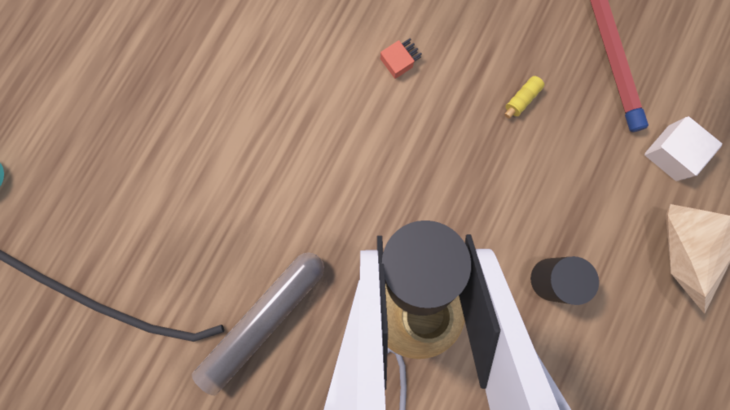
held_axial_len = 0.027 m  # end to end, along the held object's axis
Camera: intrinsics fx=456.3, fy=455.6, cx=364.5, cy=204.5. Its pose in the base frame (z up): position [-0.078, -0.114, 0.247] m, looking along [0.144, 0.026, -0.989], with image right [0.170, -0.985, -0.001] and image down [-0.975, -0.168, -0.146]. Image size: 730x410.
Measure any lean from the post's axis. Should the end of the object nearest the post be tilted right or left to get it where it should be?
left

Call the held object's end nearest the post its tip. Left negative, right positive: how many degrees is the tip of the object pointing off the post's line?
4°

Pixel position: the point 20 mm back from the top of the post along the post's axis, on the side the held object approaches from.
(437, 323)

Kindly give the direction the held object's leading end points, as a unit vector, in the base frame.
[-0.15, -0.10, -0.98]

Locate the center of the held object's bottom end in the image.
(421, 278)

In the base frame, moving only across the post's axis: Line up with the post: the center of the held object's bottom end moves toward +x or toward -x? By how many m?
-x, 0.0116 m

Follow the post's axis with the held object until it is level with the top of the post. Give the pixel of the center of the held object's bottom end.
(419, 278)

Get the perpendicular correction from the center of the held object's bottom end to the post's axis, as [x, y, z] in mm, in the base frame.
[-11.6, -4.8, 0.0]

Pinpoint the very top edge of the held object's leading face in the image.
(420, 243)

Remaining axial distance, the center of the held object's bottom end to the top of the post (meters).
Unclear when looking along the axis: probably 0.0000 to 0.0140 m. A side view would settle it.

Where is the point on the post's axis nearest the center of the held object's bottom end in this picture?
(431, 318)

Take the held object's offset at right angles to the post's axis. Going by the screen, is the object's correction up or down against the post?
The correction is down on the screen.

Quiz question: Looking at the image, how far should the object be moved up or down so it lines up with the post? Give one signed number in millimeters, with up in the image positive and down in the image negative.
-12.3 mm

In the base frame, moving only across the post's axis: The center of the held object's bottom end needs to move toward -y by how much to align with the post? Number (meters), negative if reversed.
0.0048

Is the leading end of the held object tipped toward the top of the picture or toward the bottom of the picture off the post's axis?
down

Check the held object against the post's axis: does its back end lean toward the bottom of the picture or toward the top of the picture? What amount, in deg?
up, 9 degrees

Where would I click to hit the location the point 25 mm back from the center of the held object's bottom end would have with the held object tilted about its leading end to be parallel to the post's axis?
(433, 280)

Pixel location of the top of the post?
(428, 316)
